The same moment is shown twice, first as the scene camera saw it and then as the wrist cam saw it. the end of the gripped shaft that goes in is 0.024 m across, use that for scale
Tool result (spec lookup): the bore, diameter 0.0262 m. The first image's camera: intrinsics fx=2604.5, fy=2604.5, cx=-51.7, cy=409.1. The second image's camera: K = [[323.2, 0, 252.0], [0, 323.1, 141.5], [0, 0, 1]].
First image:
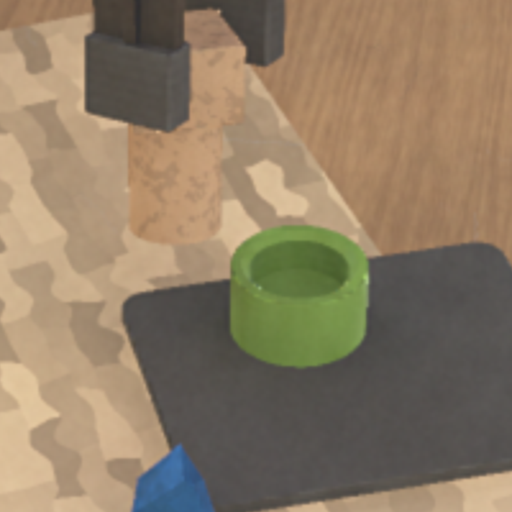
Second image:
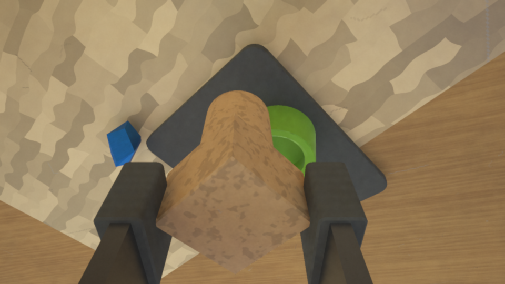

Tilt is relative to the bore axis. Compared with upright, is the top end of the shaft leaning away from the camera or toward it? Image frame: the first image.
away
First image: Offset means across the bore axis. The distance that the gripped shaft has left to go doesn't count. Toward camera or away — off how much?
1.4 mm away from the camera.
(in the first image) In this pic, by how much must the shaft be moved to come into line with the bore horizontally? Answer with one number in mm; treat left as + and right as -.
-32.5 mm
